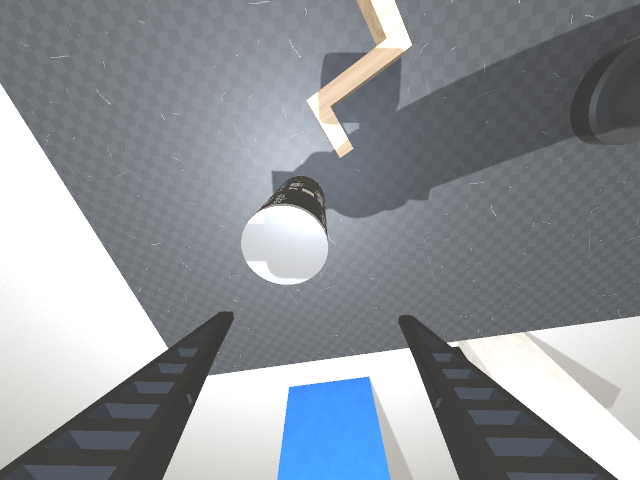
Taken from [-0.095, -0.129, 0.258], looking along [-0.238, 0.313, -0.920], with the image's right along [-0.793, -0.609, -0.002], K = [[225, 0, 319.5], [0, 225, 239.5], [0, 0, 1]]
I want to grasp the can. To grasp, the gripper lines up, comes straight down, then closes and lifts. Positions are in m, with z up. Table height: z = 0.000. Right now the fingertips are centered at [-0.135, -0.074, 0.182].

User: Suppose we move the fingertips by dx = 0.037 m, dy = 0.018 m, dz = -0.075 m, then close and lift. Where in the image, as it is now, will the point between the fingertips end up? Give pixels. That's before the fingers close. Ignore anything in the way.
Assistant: [262, 234]

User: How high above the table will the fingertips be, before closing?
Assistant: 0.107 m

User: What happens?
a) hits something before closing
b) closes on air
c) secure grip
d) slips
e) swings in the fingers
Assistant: a

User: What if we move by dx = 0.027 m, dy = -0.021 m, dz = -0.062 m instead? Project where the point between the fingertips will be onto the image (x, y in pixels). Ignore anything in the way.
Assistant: [304, 205]

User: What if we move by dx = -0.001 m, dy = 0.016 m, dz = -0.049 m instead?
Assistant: [304, 279]

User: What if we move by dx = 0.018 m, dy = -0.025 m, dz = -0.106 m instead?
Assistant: [319, 194]

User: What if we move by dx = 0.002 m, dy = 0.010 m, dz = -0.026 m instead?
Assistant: [303, 292]
